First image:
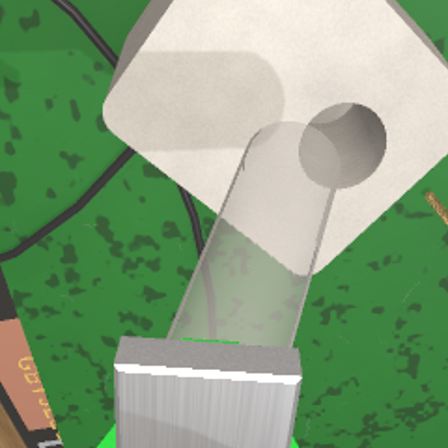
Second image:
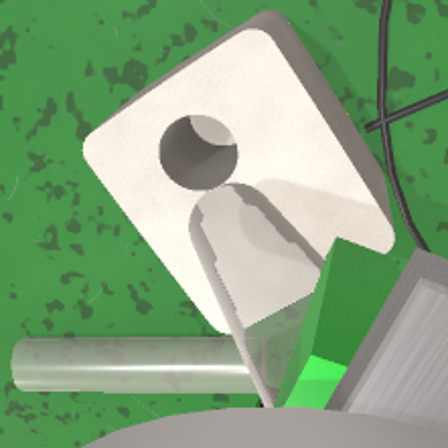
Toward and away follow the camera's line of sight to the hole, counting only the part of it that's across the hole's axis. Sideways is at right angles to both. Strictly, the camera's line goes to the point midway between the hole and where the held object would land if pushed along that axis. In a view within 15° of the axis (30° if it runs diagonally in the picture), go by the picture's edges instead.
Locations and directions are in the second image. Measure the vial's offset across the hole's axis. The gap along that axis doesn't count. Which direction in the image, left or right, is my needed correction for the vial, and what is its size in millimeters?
Left, 19.5 mm
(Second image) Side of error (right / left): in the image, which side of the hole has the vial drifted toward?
Right
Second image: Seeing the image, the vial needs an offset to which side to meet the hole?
The left
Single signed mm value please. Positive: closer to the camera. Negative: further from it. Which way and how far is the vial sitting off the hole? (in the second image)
-5.4
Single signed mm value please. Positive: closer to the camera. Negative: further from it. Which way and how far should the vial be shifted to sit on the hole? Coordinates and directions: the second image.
5.4
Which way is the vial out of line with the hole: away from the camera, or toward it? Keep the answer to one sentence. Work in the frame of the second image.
It is out of line away from the camera.
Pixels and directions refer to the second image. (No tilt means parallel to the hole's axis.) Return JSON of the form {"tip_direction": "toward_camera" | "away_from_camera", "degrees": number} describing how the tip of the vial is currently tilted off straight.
{"tip_direction": "away_from_camera", "degrees": 13}
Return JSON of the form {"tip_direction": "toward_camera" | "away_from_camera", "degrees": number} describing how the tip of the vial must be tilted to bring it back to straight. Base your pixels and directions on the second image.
{"tip_direction": "toward_camera", "degrees": 13}
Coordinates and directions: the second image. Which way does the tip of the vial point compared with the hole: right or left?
Left
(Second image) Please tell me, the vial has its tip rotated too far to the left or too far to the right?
Too far to the left.
